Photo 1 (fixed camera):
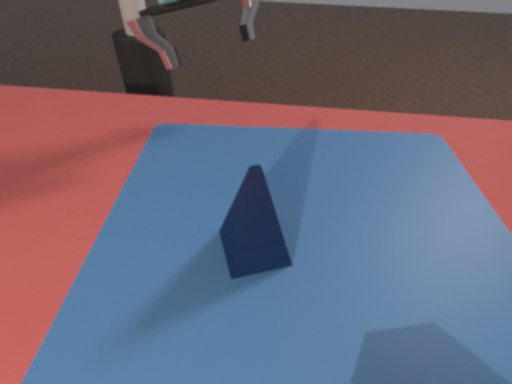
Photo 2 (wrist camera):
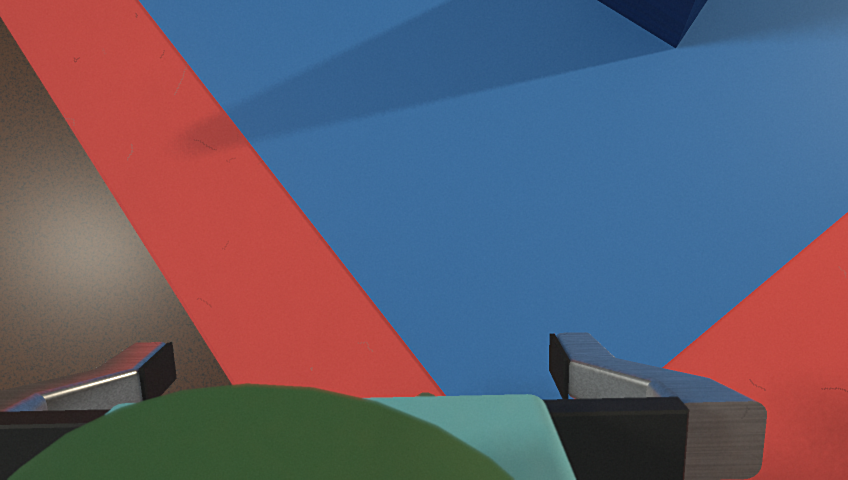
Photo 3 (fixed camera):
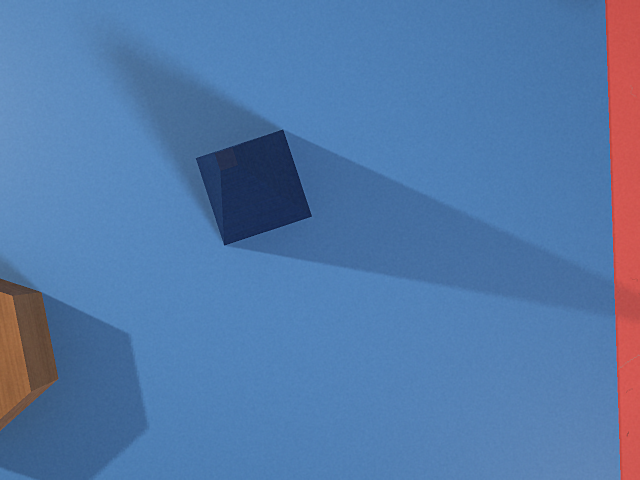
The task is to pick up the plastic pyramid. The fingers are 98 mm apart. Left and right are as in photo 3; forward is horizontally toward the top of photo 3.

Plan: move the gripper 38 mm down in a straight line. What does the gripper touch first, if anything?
Nothing
